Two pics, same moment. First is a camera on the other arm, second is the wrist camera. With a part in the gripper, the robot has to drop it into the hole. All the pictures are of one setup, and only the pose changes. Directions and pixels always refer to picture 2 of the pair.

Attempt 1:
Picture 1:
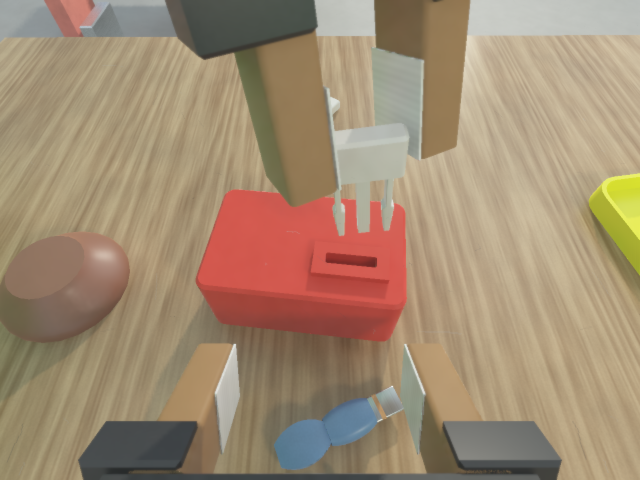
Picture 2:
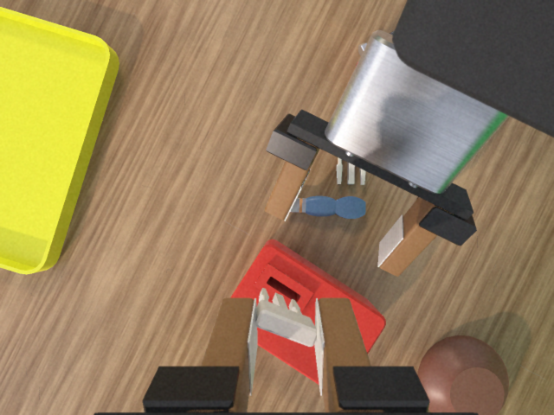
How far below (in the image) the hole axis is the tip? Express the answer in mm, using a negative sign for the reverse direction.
-1

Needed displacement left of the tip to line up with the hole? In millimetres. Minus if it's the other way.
-3
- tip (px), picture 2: [277, 297]
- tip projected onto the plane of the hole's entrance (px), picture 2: [278, 288]

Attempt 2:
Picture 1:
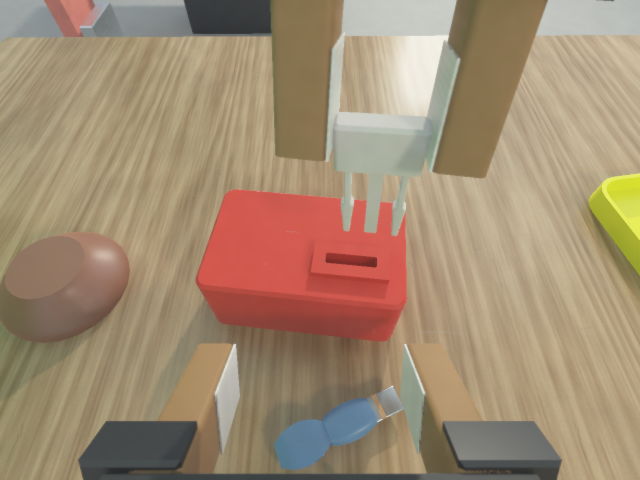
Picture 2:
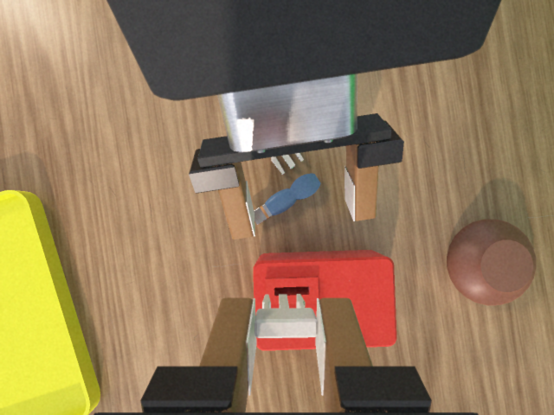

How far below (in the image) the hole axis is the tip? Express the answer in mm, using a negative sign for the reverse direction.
-3

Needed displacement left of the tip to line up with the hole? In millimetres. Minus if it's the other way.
-5
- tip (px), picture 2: [282, 298]
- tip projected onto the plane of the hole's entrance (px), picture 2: [283, 286]
